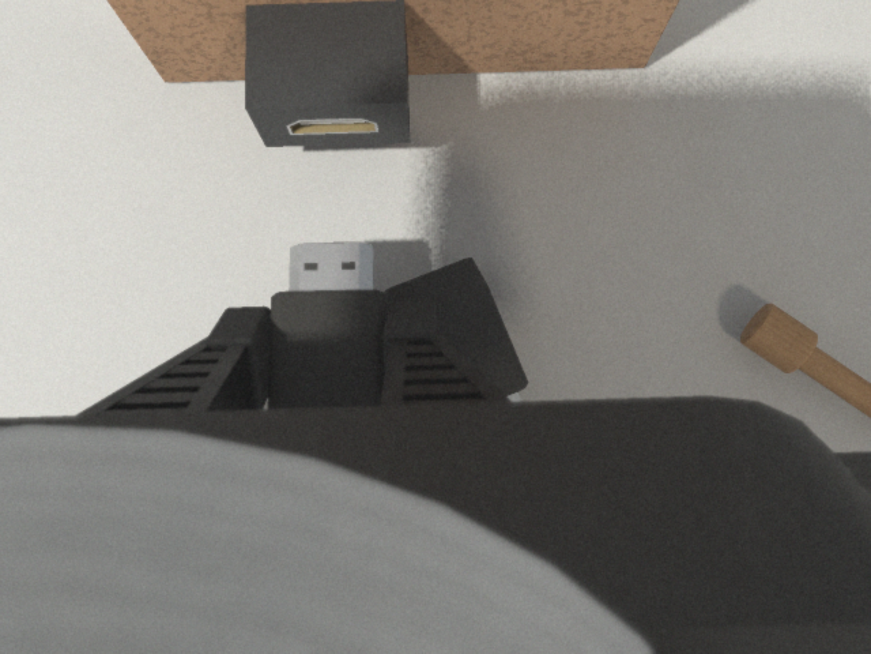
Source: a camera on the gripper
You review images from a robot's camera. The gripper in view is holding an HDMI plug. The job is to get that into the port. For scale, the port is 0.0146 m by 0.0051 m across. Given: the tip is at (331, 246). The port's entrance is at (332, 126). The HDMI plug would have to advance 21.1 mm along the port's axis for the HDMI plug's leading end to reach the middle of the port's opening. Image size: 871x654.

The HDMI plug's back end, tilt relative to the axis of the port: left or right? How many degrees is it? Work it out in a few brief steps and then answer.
Tip at (331, 246)
20 mm back along its center line: (330, 362)
If it were straight, that would be at (332, 364)
The difference has a component of 2.5 px left
At about 6.15 px/mm, that's 2.5 / 6.15 = 0.4 mm
Its back end leans asin(0.4 / 20) = 1° that way, so its tip points right
Answer: 1° left
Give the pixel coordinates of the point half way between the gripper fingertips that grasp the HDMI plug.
(332, 338)
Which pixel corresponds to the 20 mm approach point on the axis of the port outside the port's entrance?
(333, 238)
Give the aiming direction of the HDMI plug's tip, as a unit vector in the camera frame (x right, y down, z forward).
[-0.02, -0.97, 0.24]
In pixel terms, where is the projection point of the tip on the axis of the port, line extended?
(333, 245)
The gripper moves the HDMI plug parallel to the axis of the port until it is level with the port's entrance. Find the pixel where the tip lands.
(330, 128)
